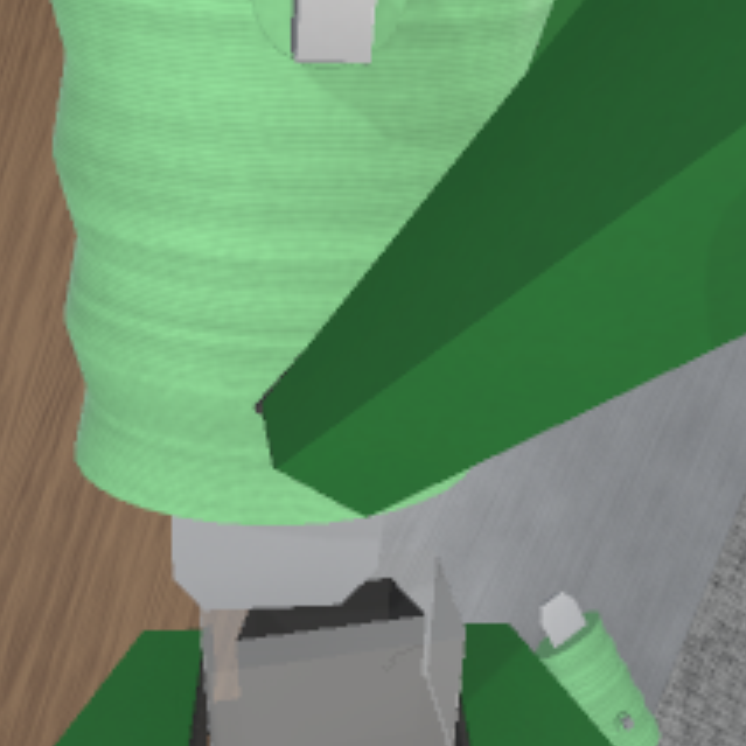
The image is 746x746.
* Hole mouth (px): [327, 606]
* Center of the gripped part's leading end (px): [271, 593]
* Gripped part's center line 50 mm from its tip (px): [301, 61]
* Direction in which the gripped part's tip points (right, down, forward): [-0.06, 0.87, 0.49]
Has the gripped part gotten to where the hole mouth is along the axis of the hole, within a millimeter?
No
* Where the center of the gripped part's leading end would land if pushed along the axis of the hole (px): [273, 633]
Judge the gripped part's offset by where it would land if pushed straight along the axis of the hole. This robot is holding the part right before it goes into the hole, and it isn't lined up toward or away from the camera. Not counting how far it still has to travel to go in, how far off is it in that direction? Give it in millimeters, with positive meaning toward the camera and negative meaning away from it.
+3.1 mm
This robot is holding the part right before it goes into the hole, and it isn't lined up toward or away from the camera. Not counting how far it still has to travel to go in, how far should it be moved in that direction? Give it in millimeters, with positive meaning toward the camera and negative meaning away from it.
-3.1 mm
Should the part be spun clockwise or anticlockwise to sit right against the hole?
anticlockwise
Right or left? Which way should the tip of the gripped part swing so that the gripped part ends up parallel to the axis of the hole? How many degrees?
Right, 4 deg
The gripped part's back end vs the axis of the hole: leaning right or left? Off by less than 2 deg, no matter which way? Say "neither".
Right
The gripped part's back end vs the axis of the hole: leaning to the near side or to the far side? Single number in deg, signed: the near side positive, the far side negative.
0
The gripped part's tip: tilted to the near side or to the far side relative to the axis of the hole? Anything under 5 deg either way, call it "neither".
neither
